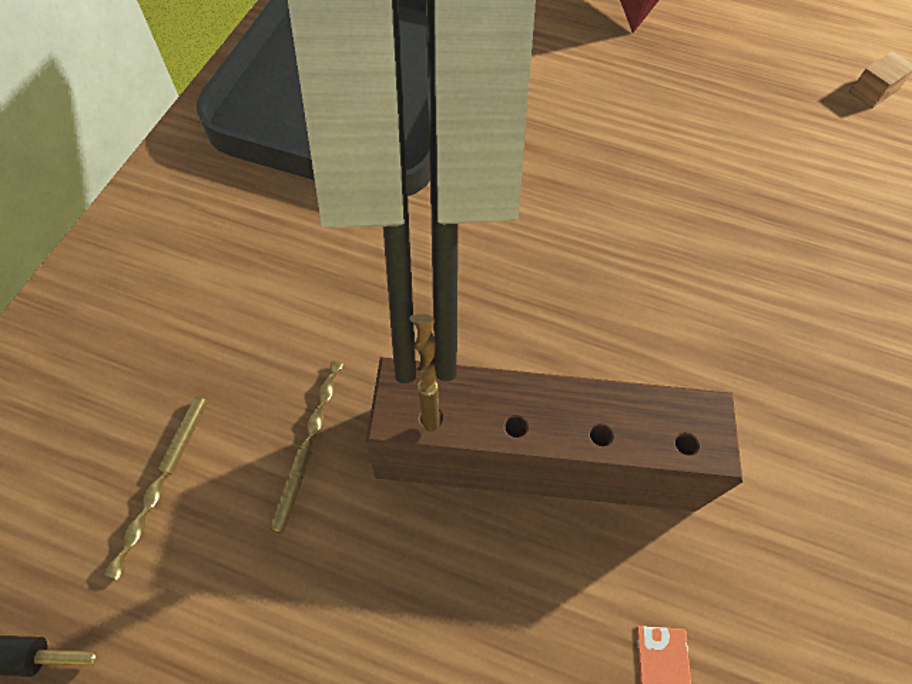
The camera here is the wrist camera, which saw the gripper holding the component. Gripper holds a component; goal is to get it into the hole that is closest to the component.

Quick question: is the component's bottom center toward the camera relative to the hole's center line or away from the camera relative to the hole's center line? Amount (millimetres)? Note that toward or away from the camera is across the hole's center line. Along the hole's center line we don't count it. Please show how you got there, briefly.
Bottom at [431, 423], hole at [430, 417]
Gap along the axis ≈ 2.8 mm
Pushed straight in, it lands at [431, 426]
Its miss has a component of 9.2 px toward the camera
Scale that way ≈ 3.11 px/mm
Offset = 9.2 / 3.11 = 3.0 mm
=> Toward, 3.0 mm

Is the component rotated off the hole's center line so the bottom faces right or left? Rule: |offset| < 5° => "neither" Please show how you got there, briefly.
Bottom at [431, 423]
50 mm back along its center line: [424, 349]
If it were straight, that would be at [431, 347]
The difference has a component of 7.0 px left
At about 4.37 px/mm, that's 7.0 / 4.37 = 1.6 mm
Its tail end leans asin(1.6 / 50) = 2° that way, so its bottom points right
=> neither

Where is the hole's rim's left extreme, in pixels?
[419, 417]

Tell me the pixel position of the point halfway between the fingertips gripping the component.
[425, 372]

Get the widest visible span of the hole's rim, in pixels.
22 px

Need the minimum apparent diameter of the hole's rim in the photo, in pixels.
21 px

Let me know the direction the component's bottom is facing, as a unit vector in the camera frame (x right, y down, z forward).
[0.00, 0.45, 0.89]
